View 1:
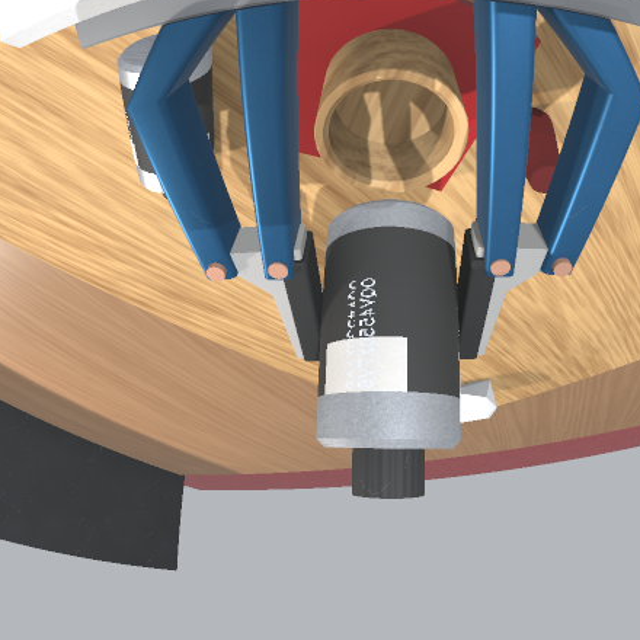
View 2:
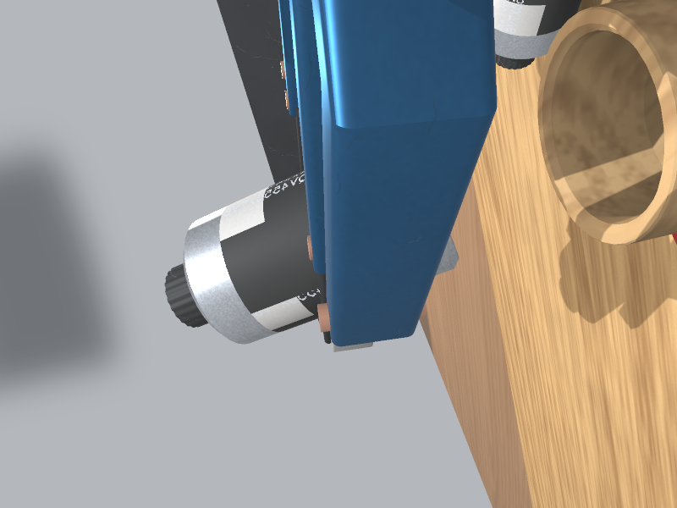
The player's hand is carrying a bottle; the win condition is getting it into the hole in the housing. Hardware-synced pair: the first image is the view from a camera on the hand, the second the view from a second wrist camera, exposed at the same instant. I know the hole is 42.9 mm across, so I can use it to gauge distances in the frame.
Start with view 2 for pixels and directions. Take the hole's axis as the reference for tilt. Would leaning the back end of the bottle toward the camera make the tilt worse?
No

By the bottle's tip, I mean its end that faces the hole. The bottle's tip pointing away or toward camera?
toward

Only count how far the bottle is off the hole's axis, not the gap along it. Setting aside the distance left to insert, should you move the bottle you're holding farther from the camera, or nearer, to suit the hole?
Nearer

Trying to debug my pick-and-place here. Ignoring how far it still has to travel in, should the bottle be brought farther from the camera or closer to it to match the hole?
Closer

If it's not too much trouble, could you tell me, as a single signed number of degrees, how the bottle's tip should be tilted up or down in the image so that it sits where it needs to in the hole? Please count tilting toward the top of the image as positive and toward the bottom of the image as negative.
-9°

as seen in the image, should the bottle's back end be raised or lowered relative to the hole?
it should be raised.

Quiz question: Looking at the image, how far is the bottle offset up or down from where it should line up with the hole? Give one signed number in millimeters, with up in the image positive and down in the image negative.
-5 mm

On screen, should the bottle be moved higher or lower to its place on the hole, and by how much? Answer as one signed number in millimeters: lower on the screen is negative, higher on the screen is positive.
+5 mm
